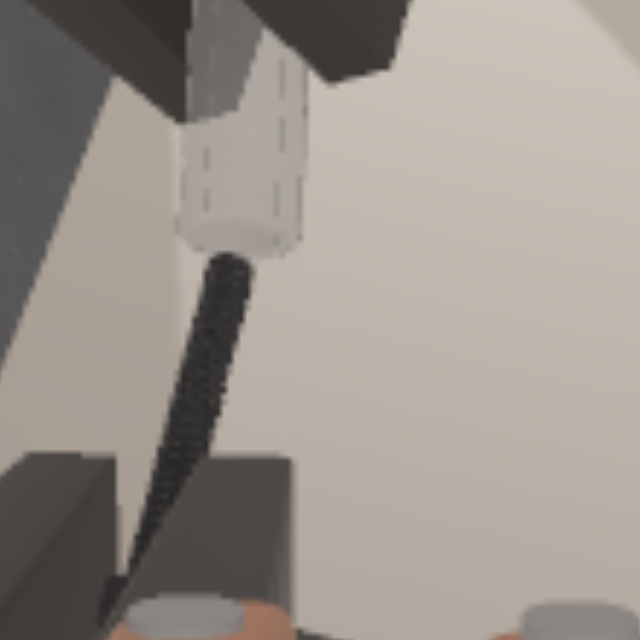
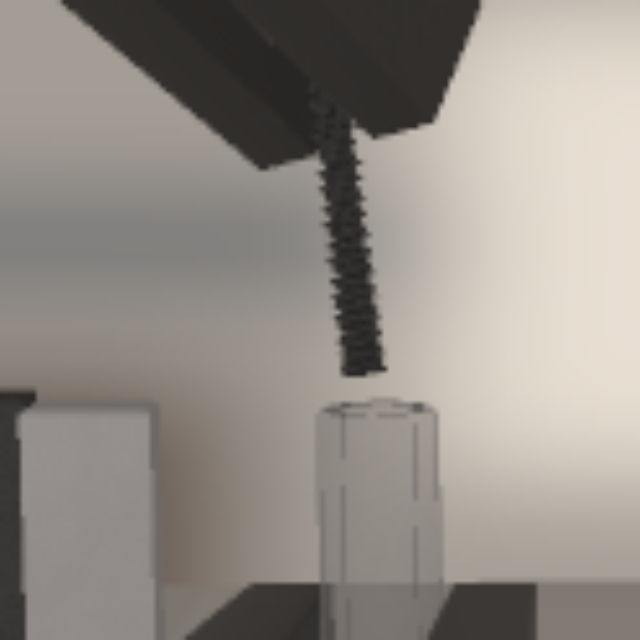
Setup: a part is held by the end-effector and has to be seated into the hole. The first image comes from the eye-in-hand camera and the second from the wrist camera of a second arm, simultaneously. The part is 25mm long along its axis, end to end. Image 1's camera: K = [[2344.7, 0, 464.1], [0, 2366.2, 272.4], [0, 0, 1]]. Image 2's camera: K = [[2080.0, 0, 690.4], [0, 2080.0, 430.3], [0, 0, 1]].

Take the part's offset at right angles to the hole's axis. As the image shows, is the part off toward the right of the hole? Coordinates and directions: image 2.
No
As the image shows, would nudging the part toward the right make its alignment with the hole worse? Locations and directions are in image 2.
No
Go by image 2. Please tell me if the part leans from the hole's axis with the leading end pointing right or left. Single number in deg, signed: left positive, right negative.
-6
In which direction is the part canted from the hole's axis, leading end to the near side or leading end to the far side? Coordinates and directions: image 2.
far side
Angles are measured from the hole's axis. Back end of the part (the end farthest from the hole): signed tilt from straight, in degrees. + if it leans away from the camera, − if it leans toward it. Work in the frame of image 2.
-16°
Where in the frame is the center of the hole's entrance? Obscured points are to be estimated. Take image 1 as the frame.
(239, 240)
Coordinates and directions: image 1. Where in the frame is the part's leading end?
(231, 266)
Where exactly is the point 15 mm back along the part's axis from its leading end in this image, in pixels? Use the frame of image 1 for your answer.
(176, 481)
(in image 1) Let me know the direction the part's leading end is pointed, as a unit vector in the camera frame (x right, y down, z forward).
[0.15, -0.80, 0.58]
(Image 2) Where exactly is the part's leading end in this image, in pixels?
(364, 373)
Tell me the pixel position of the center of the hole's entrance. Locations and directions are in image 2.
(377, 409)
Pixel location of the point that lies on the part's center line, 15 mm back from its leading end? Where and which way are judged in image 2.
(334, 130)
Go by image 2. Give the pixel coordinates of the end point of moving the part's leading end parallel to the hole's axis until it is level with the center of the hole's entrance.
(365, 406)
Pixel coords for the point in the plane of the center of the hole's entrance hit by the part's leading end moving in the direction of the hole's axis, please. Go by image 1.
(233, 232)
